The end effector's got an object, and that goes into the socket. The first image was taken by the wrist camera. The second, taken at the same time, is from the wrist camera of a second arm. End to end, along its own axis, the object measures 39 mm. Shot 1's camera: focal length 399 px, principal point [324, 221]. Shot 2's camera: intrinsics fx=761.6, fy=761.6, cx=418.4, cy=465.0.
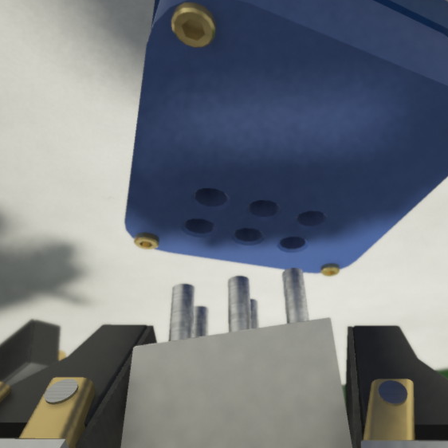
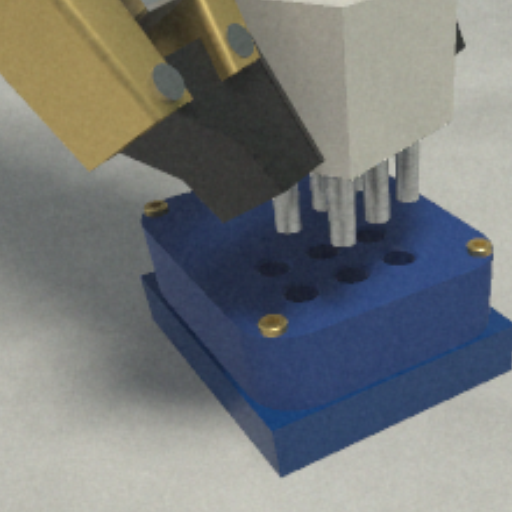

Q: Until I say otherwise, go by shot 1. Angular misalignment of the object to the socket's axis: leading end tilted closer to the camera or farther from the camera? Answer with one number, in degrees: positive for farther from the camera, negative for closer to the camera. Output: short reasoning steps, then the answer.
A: Leading end at [243, 292]
30 mm back along its center line: [248, 434]
If it were straight, that would be at [237, 436]
The difference has a component of 0.7 px closer to the camera
At about 0.63 px/mm, that's 0.7 / 0.63 = 1.1 mm
Its rear end leans asin(1.1 / 30) = 2° that way, so its leading end points farther from the camera
Answer: 2
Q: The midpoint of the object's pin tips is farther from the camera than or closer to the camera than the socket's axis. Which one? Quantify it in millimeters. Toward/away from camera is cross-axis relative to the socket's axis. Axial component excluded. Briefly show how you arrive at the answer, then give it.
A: Shot 1: leading end at [243, 292], socket at [255, 224]
Shot 2: leading end at [350, 212], socket at [336, 261]
Let g be the gap along the axis, d the offset away from shot 1's camera, and s the offset to the right in shot 1
s ≈ -2.2 mm
In shot 1 it looks 15.9 mm out along the axis: 0.83 g + 0.55 d + 0.01 s = 15.9
In shot 2 it looks 8.9 mm out along the axis: 0.87 g - 0.35 d + 0.34 s = 8.9
Solving: g = 14.1 mm, d = 7.6 mm
Answer: 7.6 mm farther
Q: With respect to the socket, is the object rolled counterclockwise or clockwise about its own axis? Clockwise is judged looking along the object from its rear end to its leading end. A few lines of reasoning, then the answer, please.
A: Across its leading end, its midline runs from [184, 300] to [301, 283]
Matched to the socket, that would run from [182, 288] to [297, 295]
So it's rolled about 27° counterclockwise
Answer: counterclockwise
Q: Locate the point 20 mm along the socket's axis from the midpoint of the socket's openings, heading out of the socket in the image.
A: [253, 303]
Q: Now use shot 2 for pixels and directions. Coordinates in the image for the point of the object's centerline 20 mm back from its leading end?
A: [344, 102]
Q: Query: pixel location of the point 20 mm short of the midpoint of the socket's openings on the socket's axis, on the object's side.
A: [328, 168]
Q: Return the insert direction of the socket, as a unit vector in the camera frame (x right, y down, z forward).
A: [0.01, 0.71, 0.70]
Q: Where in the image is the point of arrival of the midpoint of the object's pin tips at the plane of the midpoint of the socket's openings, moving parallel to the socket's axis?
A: [355, 276]
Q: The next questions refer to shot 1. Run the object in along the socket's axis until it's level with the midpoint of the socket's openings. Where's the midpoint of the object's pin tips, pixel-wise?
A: [245, 240]
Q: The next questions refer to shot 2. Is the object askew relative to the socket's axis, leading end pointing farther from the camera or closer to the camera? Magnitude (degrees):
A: 4 degrees closer
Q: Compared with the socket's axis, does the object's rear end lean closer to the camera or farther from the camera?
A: farther
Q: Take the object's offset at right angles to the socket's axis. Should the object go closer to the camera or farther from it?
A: Farther
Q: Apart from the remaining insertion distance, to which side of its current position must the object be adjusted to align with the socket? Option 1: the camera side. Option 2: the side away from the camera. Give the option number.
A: 2
